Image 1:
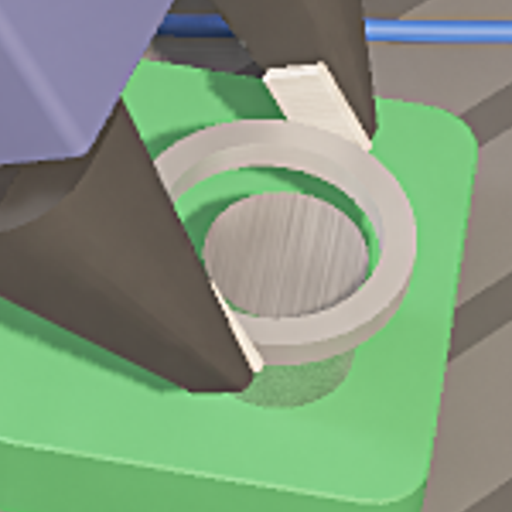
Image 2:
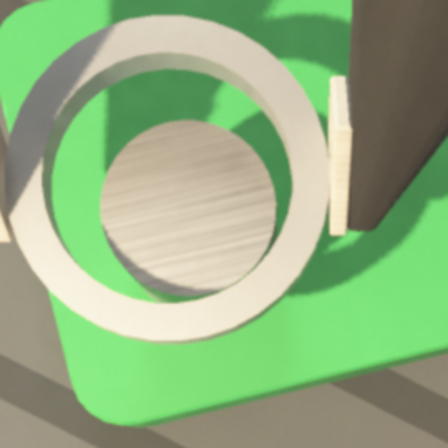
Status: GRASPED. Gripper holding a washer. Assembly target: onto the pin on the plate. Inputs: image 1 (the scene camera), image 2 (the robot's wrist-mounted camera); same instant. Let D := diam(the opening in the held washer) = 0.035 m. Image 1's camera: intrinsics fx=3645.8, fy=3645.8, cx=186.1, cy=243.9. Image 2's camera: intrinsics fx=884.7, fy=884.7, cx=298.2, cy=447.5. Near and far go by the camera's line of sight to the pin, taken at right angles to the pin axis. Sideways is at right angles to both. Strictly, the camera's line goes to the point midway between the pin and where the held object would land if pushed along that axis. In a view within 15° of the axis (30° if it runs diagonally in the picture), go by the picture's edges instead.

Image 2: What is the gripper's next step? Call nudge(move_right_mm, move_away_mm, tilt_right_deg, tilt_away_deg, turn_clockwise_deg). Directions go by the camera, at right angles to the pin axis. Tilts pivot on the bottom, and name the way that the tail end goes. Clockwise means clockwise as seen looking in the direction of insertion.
nudge(1.0, -2.8, 0, 0, 0)

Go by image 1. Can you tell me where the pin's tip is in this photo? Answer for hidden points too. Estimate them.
(285, 255)

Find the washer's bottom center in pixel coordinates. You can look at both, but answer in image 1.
(269, 251)

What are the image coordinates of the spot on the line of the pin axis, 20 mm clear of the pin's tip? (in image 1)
(295, 173)

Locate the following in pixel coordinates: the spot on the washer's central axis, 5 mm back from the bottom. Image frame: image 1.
(271, 231)

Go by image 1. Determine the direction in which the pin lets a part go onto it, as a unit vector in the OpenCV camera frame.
[-0.05, 0.63, 0.78]

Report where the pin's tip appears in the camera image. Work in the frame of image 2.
(188, 208)

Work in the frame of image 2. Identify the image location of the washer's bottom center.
(172, 189)

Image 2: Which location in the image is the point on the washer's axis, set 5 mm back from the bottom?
(168, 179)

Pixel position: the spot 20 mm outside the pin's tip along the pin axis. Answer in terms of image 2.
(170, 165)

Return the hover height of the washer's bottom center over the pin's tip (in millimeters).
2 mm

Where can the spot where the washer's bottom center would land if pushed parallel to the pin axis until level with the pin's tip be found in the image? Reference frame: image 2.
(174, 193)

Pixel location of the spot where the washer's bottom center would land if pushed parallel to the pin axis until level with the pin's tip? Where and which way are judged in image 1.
(268, 260)

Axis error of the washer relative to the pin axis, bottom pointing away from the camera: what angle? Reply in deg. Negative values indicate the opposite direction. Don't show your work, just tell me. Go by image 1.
0
